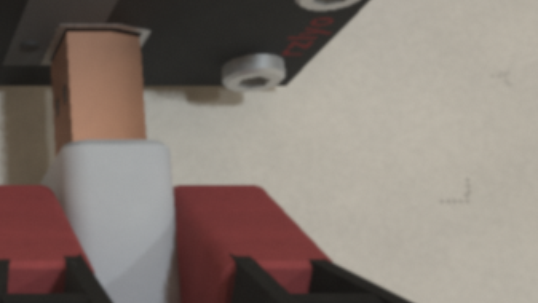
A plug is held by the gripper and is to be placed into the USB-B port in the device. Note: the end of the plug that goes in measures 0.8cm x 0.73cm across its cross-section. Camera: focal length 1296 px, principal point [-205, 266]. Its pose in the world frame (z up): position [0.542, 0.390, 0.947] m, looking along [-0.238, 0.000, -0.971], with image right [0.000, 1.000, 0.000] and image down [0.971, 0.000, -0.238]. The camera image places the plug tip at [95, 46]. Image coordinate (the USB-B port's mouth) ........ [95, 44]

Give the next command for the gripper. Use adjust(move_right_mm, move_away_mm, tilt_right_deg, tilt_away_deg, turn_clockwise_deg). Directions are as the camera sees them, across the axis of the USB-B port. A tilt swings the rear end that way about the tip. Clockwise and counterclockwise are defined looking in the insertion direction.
adjust(0.1, -0.1, 0, 0, 0)
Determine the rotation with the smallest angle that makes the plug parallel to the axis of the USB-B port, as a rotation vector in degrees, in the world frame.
[0, 0, 0]
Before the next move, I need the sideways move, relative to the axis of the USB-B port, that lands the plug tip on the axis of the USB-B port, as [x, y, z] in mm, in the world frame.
[0.0, 0.0, 0.1]
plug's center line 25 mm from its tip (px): [109, 293]
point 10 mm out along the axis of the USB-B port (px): [101, 140]
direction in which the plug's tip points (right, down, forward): [0.00, -0.97, 0.24]
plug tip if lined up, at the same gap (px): [96, 46]
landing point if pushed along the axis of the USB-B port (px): [95, 45]
